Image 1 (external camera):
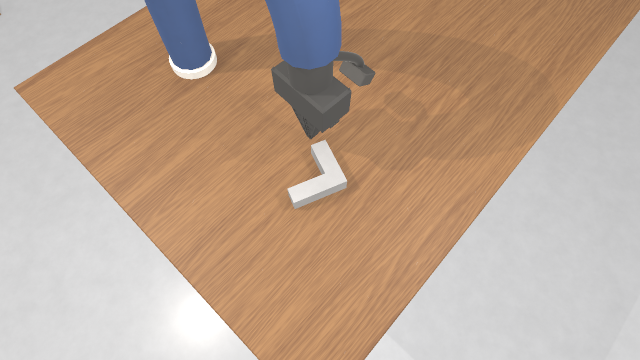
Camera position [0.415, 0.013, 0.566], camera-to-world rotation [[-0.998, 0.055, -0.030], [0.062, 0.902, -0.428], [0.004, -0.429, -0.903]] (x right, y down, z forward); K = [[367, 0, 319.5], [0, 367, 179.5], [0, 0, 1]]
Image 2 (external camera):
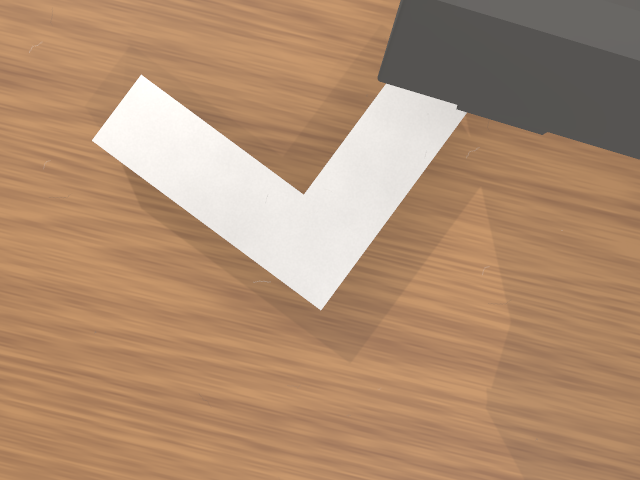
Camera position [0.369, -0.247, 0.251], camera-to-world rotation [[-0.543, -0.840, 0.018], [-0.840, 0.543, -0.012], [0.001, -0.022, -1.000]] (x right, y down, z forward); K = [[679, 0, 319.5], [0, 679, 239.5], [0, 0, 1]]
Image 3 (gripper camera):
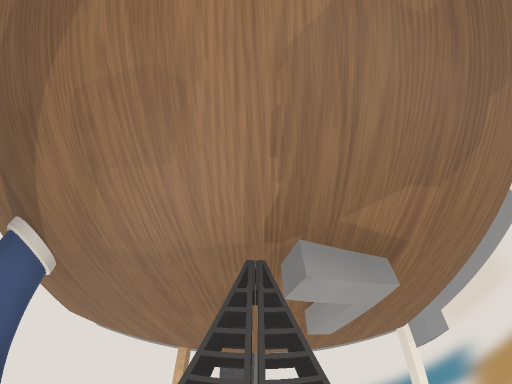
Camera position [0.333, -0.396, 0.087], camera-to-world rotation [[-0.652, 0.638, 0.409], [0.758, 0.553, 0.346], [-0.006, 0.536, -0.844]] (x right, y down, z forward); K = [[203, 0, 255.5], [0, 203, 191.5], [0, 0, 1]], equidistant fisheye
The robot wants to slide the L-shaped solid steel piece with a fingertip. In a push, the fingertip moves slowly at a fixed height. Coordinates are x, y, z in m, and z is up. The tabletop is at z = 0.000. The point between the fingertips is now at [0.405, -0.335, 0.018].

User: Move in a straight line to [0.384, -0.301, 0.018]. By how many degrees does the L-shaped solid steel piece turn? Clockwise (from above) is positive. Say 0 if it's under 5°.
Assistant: 11

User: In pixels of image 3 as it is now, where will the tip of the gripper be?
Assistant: [320, 272]

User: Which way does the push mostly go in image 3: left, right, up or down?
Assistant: right

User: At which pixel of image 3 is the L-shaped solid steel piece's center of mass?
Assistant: [341, 293]

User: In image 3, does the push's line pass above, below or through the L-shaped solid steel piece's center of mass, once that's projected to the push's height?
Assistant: Above it
